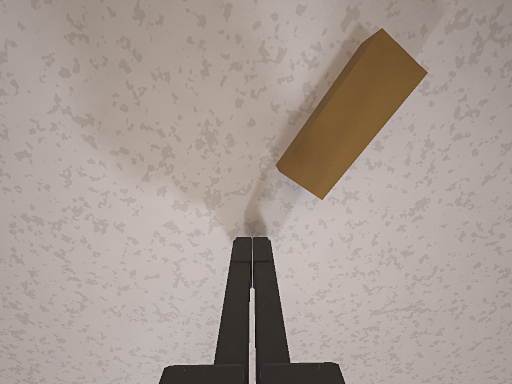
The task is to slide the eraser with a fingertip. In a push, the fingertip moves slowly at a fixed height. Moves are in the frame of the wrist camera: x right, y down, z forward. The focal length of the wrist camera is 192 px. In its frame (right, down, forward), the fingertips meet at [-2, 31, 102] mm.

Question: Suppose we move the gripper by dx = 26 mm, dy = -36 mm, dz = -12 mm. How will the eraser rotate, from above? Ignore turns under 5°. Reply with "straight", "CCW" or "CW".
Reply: straight
